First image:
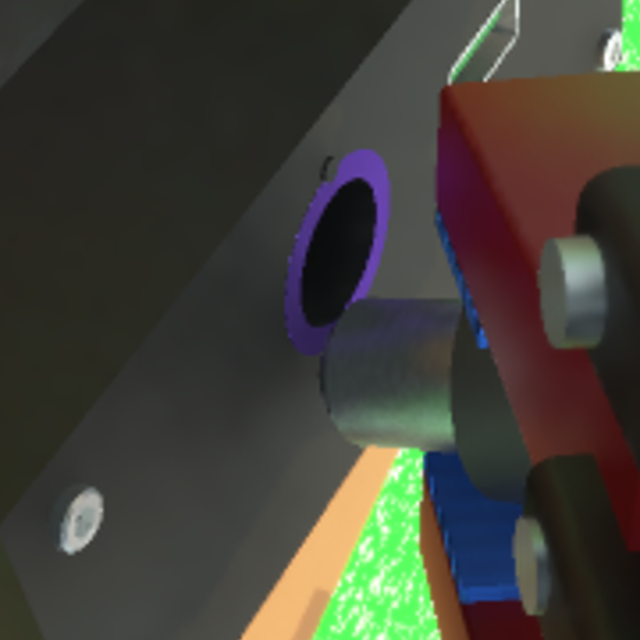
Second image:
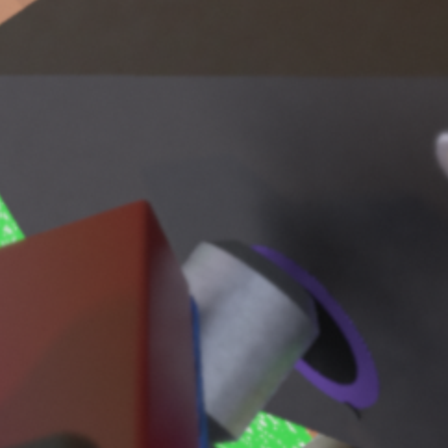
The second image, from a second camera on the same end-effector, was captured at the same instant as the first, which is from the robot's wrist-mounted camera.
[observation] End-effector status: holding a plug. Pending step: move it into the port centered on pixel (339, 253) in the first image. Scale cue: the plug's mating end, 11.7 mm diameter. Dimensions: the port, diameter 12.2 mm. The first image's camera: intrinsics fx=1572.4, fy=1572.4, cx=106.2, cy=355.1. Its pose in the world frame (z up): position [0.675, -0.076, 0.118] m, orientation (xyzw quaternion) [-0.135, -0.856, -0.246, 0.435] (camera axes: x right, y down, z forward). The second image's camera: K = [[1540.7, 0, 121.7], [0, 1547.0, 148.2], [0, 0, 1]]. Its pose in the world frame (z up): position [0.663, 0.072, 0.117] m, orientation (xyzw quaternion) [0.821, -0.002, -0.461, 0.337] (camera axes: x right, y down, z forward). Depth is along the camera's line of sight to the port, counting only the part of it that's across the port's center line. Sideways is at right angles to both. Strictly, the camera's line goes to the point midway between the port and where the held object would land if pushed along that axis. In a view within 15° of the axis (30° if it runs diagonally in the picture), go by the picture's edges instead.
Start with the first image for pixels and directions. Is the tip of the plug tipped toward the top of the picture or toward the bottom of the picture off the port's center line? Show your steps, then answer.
Tip at (347,370)
10 mm back along its center line: (460,376)
If it were straight, that would be at (463,411)
The difference has a component of 32.9 px toward the top of the picture
At about 13.17 px/mm, that's 32.9 / 13.17 = 2.5 mm
Its back end leans asin(2.5 / 10) = 14° that way, so its tip points toward the bottom of the picture
Answer: down
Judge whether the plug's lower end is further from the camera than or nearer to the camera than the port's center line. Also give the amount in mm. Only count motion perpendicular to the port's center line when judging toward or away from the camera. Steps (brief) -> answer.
The first image: tip at (347,370), port at (339,253)
The second image: tip at (271,271), port at (306,327)
Let g be the gap along the axis, d the offset away from the first image's camera, and s the offset downward in the first image
s ≈ 8.6 mm
In the first image it looks 3.4 mm out along the axis: 0.92 g + 0.4 d - 0.01 s = 3.4
In the second image it looks -5.1 mm across the axis (down is positive): -0.98 d - 0.18 s = -5.1
Solving: g = 2.2 mm, d = 3.6 mm
Answer: 3.6 mm further
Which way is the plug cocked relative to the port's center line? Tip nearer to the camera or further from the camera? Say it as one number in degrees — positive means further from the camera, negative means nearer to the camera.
11
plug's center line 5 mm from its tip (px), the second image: (233,321)
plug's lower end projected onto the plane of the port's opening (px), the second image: (292,254)
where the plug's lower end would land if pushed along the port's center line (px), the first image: (321,361)
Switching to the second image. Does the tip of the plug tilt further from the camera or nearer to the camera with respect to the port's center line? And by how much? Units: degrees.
12° nearer
